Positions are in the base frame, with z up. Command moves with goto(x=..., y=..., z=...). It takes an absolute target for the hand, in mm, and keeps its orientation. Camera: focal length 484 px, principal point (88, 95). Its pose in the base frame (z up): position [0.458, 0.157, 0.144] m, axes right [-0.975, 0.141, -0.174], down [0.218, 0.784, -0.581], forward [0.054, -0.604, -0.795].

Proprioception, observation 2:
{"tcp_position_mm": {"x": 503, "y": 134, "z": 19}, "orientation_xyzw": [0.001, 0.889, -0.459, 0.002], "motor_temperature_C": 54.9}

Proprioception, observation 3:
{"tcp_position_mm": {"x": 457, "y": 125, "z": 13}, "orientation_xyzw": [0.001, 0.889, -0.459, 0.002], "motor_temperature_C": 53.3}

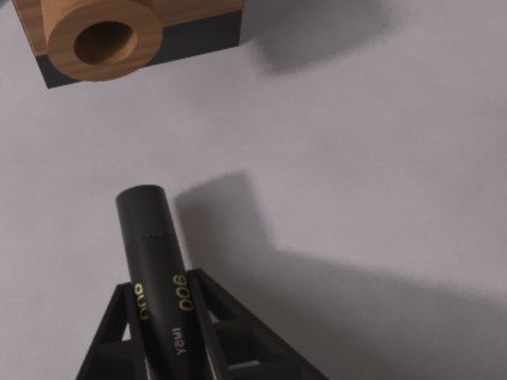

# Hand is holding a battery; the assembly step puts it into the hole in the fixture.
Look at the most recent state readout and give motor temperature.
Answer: 53.3 C
